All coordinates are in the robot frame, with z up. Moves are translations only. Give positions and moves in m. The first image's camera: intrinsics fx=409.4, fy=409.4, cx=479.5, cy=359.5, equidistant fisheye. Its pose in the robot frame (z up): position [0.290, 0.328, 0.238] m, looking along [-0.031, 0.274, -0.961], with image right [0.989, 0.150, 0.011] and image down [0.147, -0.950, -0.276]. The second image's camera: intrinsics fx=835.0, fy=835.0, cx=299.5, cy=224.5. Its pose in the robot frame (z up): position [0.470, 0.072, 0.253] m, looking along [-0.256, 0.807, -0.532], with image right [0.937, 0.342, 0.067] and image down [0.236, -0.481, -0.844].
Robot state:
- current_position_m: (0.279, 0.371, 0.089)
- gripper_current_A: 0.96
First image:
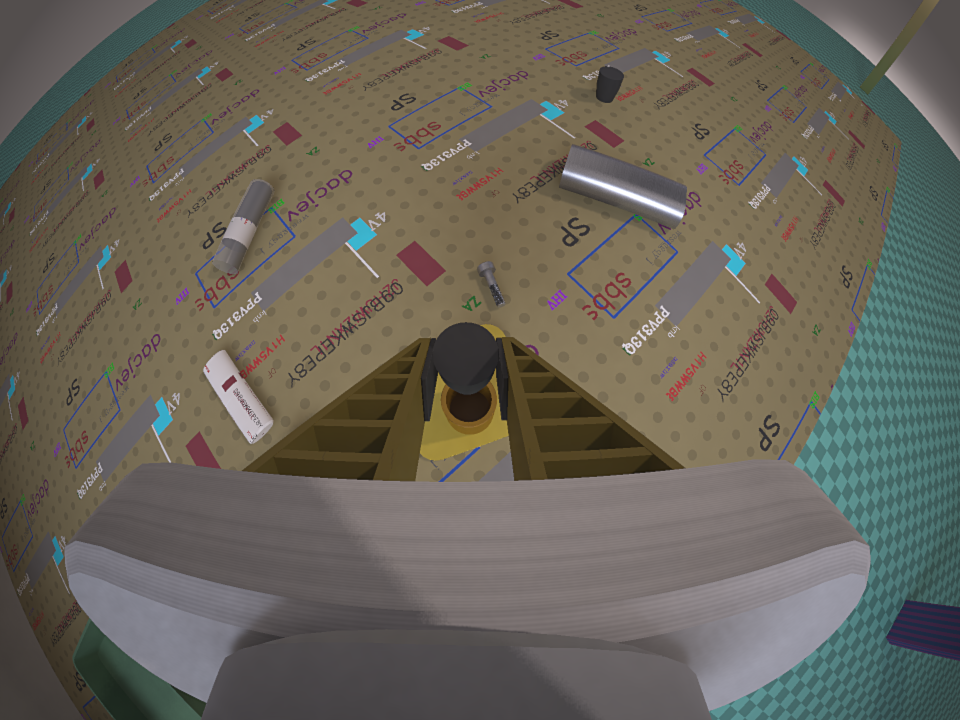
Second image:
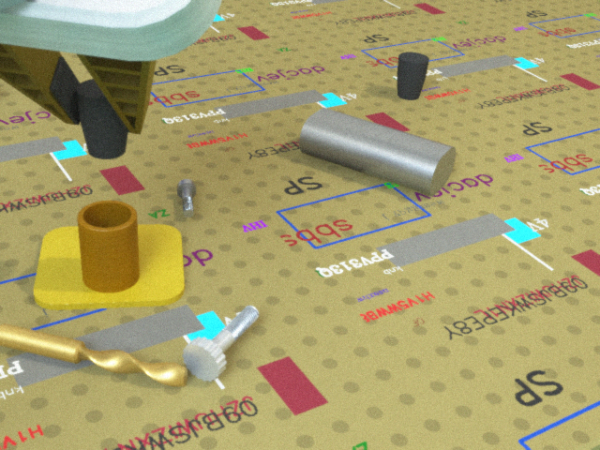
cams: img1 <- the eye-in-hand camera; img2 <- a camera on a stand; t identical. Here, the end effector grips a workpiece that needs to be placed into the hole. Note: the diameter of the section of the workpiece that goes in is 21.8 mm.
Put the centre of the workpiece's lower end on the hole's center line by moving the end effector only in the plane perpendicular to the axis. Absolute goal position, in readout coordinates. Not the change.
(0.280, 0.367, 0.089)

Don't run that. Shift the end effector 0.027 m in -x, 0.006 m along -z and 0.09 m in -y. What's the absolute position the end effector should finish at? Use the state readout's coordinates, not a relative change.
(0.252, 0.281, 0.083)
